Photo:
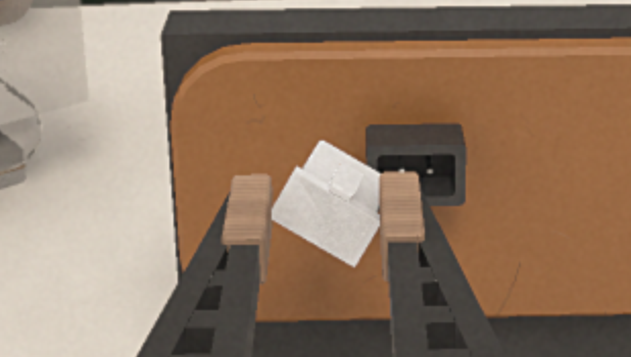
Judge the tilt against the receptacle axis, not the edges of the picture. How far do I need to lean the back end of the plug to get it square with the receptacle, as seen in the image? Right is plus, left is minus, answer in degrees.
8°
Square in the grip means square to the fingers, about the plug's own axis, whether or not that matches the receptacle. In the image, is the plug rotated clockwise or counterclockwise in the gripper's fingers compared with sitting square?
clockwise
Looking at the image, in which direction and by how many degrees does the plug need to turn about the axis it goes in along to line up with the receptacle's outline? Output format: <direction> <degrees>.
counterclockwise 29
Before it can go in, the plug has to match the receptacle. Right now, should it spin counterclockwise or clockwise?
counterclockwise
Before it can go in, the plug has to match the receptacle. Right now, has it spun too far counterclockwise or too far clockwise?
clockwise
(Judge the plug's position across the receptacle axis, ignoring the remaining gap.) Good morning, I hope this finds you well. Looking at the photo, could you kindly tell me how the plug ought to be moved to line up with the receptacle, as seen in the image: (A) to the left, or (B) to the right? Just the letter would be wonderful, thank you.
B
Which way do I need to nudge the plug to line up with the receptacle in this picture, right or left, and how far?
Right, 10 mm
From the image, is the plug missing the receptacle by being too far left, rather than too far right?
Yes
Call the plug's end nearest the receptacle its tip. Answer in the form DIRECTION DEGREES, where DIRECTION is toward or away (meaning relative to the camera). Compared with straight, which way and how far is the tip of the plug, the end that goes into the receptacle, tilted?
away 8
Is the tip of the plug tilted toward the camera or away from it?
away
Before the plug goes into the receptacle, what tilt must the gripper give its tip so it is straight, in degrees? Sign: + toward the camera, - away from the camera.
+8°
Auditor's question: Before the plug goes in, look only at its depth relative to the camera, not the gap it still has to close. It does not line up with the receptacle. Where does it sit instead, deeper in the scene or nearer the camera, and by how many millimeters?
Nearer the camera, 5 mm
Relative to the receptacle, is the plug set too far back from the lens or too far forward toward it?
Too far forward toward the lens, 5 mm.
